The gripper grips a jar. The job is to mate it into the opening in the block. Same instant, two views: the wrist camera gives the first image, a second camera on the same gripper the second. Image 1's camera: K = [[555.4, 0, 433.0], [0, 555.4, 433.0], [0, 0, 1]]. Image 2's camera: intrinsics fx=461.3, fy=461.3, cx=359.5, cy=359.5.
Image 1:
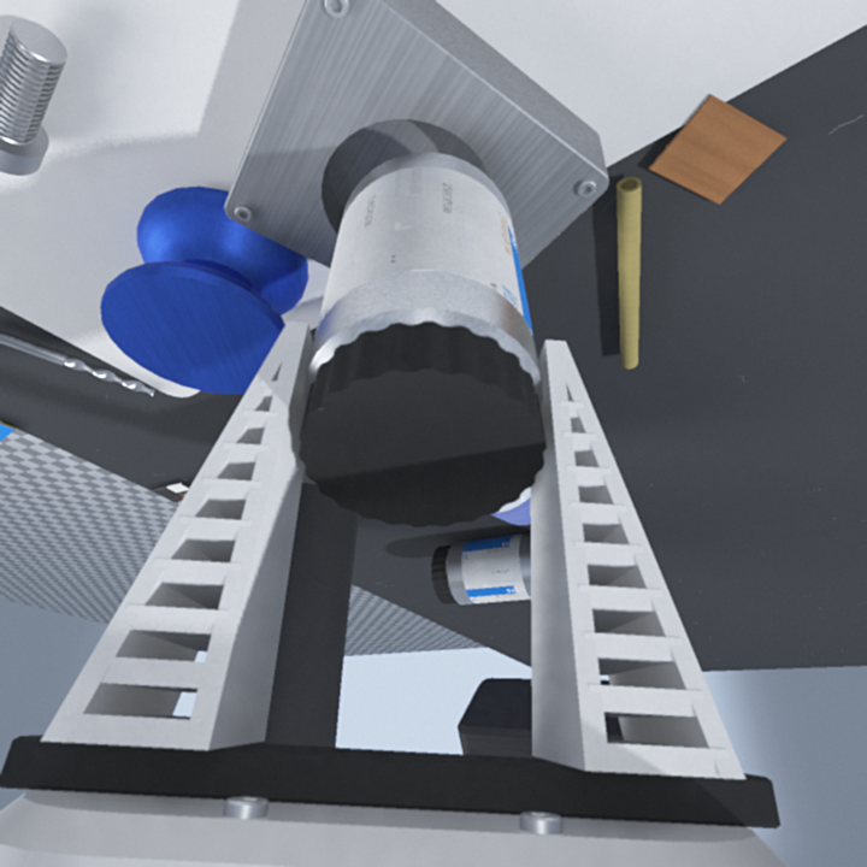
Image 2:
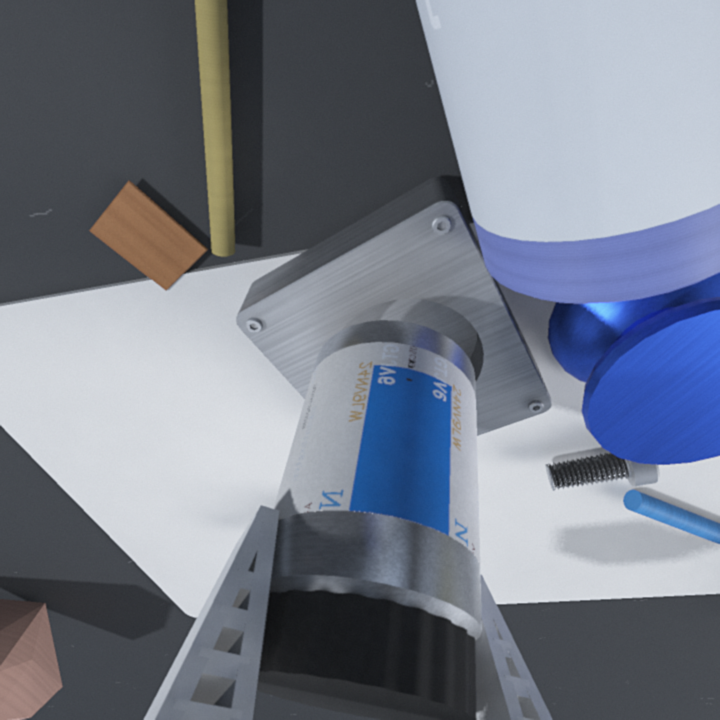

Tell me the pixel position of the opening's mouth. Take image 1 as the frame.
(407, 205)
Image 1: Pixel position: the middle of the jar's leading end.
(427, 237)
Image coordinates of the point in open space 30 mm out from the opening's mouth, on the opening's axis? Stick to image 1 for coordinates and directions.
(400, 279)
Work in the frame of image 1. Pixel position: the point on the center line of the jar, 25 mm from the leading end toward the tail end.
(426, 288)
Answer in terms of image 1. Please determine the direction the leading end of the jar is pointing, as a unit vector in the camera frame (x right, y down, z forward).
[0.00, -0.74, 0.67]
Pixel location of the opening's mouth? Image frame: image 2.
(406, 363)
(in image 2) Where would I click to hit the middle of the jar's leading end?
(394, 374)
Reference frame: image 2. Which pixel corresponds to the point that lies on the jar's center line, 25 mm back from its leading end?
(384, 445)
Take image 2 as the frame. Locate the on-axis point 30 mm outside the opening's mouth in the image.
(411, 432)
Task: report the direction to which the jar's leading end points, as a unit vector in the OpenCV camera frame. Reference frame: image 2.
[0.15, -0.73, 0.67]
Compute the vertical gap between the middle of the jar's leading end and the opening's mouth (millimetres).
10.8
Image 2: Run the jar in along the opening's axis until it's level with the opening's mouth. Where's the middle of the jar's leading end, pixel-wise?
(393, 352)
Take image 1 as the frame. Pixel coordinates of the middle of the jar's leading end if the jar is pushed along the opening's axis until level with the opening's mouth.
(428, 212)
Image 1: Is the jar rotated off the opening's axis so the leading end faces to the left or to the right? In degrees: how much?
1.0 degrees left
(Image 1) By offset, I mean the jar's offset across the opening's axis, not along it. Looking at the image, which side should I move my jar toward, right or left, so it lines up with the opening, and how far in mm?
Left, 6.2 mm
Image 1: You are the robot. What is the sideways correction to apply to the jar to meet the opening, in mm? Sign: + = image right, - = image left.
-6.2 mm
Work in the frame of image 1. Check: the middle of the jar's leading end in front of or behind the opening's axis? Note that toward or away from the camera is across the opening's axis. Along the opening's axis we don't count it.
behind
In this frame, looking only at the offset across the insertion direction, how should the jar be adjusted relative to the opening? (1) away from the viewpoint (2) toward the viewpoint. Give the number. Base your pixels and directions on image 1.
2
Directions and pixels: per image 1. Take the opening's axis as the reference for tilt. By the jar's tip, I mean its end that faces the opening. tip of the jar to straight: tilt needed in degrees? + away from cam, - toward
-10.6°
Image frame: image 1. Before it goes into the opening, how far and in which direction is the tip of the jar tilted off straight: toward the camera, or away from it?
10.6° away from the camera
